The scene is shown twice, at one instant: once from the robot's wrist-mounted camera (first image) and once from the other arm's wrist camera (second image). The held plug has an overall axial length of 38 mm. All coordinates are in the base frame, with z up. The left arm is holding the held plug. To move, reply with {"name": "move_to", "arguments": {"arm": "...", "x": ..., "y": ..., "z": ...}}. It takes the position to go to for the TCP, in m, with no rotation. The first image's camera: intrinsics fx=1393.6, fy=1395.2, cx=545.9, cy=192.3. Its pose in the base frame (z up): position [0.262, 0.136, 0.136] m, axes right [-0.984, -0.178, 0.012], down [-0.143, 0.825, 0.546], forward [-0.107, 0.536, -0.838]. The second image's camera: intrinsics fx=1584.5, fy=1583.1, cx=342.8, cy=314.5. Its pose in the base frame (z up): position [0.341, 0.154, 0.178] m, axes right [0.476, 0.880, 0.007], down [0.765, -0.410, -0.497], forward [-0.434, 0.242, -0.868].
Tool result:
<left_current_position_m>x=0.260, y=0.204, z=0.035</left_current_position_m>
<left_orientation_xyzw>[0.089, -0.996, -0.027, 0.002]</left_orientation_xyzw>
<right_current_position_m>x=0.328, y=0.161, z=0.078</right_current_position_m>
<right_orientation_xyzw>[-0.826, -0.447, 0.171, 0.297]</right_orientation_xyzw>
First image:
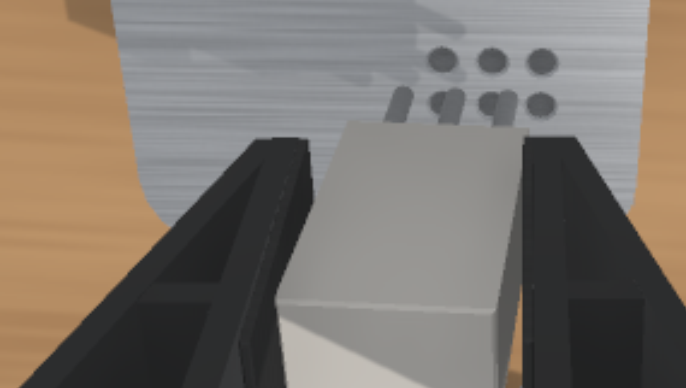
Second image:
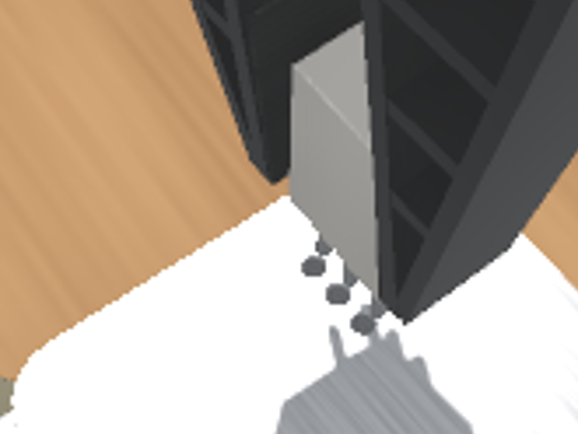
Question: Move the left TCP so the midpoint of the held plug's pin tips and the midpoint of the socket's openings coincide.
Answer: {"name": "move_to", "arguments": {"arm": "left", "x": 0.257, "y": 0.204, "z": 0.026}}
